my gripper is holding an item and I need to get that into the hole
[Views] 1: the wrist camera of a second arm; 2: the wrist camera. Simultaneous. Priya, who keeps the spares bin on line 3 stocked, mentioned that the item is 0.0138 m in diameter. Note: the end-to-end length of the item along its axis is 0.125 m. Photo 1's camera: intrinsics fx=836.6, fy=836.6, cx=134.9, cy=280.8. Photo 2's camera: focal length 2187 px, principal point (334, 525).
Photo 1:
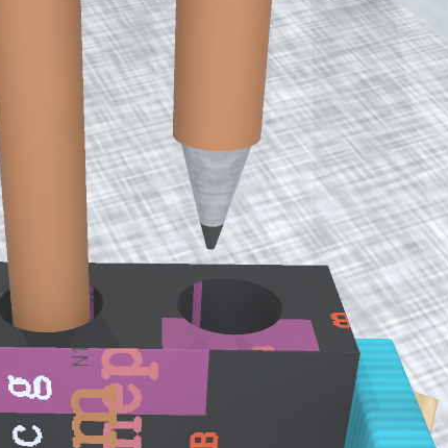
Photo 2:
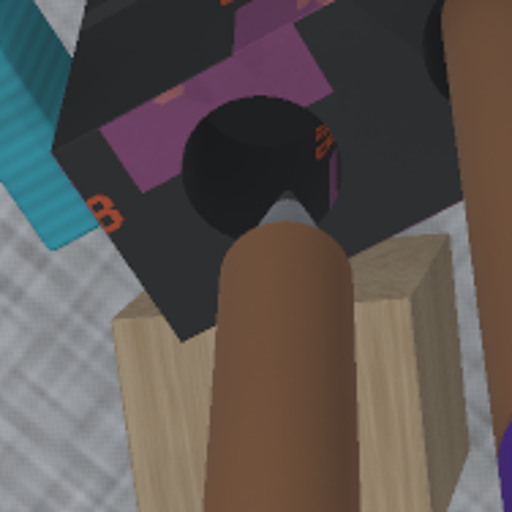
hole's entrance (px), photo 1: (229, 305)
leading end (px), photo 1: (210, 247)
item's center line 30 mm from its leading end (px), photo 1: (219, 72)
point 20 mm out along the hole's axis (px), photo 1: (236, 201)
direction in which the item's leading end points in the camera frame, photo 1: [0.00, 0.86, 0.51]
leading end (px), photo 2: (288, 196)
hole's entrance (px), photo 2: (261, 170)
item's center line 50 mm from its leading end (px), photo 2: (283, 434)
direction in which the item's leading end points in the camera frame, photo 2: [-0.01, -0.56, 0.83]
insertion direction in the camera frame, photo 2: [-0.01, -0.56, 0.83]
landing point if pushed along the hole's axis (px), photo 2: (289, 152)
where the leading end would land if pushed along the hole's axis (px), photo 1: (207, 306)
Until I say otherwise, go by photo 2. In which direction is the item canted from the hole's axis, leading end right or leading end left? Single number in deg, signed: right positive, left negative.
0
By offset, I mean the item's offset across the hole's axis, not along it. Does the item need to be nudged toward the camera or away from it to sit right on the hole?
Away from it
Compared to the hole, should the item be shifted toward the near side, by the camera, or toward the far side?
Toward the far side, 3 mm.
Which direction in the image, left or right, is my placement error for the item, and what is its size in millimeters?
Right, 3 mm
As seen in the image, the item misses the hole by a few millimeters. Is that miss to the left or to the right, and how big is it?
To the right, 3 mm
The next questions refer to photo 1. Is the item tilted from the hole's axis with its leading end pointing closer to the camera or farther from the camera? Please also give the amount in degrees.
0°
